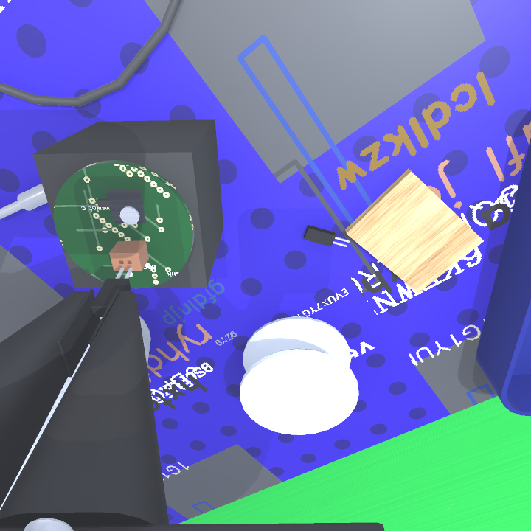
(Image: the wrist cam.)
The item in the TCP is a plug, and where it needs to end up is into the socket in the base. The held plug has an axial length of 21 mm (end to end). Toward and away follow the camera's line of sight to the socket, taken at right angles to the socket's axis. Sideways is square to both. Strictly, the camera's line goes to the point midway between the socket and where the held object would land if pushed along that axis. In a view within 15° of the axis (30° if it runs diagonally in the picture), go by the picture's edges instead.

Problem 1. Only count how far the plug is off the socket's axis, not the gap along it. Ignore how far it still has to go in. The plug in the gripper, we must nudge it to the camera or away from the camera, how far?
Away from the camera, 2 mm.

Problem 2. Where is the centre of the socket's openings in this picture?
(125,262)

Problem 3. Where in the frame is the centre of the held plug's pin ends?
(126,269)

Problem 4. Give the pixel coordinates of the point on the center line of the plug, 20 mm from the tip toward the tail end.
(104,310)

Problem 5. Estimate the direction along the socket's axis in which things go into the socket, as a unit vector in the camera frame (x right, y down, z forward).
[0.02, -0.51, 0.86]

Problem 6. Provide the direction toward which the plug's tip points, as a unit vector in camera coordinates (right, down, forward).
[-0.02, -0.52, 0.86]

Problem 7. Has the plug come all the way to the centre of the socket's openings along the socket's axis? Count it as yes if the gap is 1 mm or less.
no

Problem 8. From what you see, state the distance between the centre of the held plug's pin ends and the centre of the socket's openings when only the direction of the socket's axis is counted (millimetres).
5 mm

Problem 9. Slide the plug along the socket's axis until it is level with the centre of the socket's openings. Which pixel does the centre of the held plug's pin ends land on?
(131,261)

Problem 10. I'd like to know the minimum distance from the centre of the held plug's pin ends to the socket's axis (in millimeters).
2 mm
